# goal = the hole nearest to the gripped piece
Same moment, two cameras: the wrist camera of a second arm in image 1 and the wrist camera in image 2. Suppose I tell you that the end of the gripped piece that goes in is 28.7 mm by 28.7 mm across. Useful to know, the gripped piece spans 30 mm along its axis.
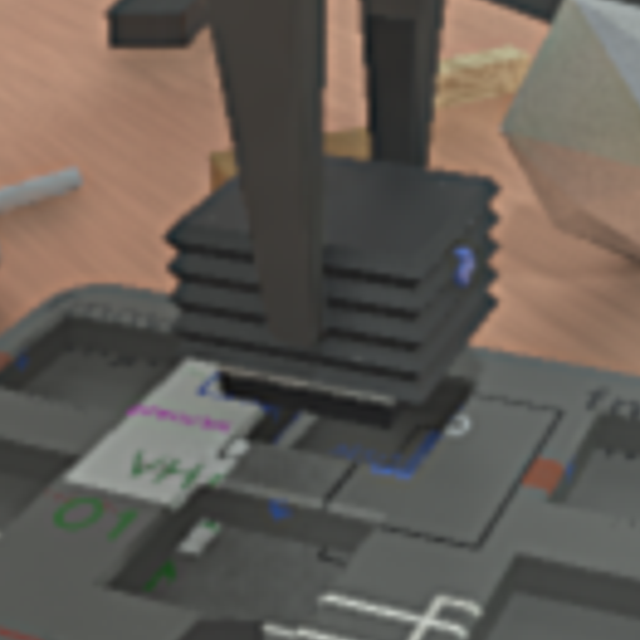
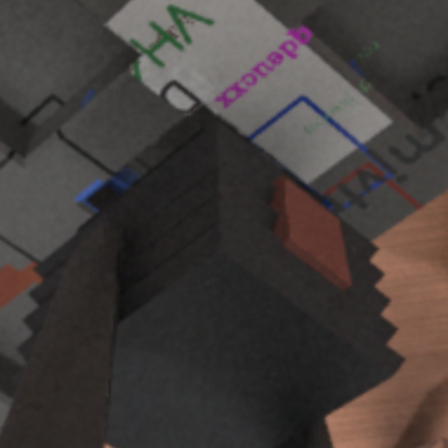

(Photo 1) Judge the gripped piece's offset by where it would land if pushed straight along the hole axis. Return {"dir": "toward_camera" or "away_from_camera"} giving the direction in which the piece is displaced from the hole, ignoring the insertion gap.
{"dir": "toward_camera"}
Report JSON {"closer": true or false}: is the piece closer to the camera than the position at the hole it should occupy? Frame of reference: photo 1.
{"closer": true}
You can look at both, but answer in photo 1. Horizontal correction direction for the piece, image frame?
right
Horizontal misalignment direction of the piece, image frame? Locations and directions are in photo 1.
left
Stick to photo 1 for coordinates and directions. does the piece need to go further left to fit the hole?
no
